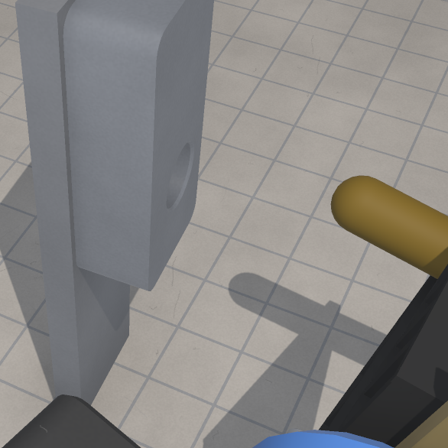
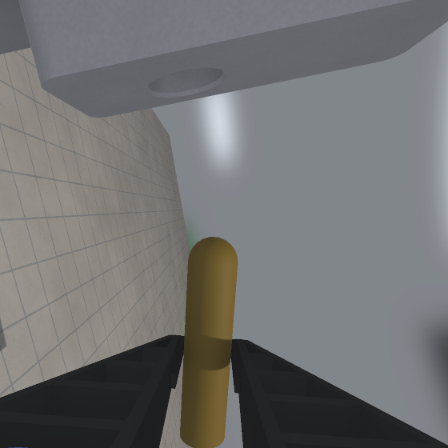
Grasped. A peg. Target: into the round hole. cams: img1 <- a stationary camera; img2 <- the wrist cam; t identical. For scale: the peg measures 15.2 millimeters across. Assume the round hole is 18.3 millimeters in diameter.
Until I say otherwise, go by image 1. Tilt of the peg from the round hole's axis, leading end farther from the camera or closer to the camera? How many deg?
6° closer
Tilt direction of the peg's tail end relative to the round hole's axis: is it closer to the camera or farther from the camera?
farther
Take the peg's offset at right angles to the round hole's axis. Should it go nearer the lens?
Yes
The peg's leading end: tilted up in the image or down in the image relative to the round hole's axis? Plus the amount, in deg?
12° up
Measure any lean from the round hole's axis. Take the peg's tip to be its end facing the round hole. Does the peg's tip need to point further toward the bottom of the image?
Yes
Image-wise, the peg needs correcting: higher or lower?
Lower
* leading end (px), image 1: (335, 191)
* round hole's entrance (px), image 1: (180, 176)
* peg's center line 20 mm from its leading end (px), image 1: (405, 228)
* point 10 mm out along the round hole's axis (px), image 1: (215, 187)
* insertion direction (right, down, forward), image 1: [-0.90, -0.31, 0.30]
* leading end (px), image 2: (214, 237)
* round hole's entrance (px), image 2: (186, 84)
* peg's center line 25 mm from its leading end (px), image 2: (209, 317)
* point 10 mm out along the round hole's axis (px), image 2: (193, 128)
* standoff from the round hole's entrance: 38.9 mm
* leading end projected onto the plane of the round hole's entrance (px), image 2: (191, 95)
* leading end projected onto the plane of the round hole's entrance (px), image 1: (194, 150)
